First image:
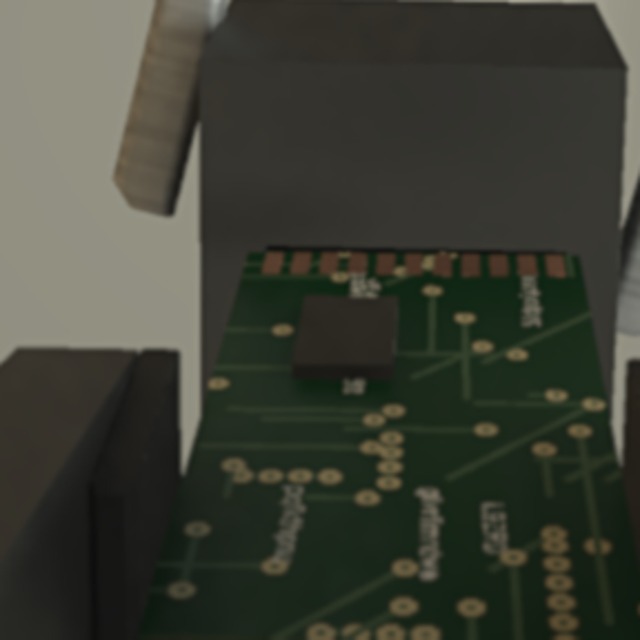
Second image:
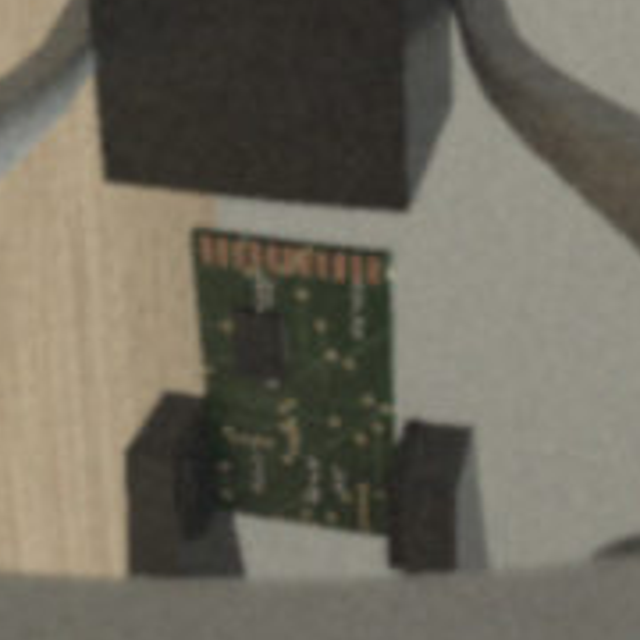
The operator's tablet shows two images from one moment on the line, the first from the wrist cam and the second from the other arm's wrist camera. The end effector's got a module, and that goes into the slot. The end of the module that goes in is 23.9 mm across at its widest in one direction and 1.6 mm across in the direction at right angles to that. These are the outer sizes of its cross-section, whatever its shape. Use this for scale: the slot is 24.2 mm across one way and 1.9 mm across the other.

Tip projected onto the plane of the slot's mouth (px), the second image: (284, 155)
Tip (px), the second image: (289, 241)
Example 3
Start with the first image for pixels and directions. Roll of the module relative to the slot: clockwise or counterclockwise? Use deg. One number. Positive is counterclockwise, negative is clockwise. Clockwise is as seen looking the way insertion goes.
+1
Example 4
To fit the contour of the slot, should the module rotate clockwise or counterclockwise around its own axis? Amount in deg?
Clockwise, 1°
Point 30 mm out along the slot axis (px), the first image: (413, 432)
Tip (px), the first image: (413, 262)
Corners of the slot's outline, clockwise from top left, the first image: (261, 245), (567, 251), (566, 274), (261, 268)
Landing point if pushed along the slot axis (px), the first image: (413, 211)
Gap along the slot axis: 11.2 mm
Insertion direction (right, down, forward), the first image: [0.01, -0.19, 0.98]
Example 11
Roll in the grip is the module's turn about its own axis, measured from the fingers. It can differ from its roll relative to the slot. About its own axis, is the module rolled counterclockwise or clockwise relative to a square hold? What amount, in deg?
Counterclockwise, 1°
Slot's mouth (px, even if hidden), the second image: (294, 141)
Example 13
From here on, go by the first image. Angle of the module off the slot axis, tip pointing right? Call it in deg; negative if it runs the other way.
+1
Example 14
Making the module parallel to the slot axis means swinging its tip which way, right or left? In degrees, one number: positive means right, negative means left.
-1
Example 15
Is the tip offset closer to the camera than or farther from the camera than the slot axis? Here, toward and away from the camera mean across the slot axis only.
Closer
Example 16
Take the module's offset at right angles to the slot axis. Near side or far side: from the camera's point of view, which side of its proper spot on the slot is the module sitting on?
Near side
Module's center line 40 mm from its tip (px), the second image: (304, 492)
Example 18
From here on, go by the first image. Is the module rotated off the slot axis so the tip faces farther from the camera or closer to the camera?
Closer
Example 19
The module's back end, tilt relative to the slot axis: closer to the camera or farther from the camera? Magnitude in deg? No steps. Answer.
Farther, 2°
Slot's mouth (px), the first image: (414, 260)
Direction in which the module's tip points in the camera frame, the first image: [0.03, -0.23, 0.97]
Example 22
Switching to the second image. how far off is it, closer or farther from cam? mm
closer, 3.8 mm
